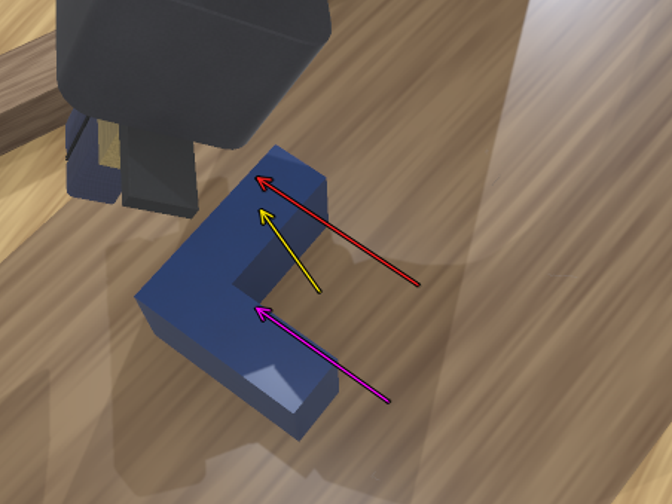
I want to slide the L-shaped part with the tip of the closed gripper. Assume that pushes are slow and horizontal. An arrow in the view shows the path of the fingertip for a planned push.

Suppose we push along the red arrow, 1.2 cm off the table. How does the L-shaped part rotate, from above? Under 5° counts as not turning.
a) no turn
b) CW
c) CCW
c
